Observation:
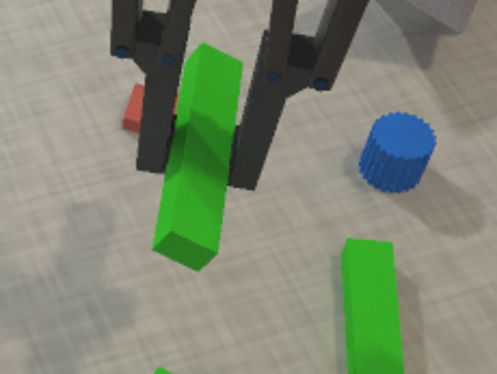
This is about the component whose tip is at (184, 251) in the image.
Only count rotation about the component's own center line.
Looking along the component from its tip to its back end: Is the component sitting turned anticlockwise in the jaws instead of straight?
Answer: no
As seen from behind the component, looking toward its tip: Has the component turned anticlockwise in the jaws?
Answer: yes
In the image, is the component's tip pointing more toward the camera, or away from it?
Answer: toward
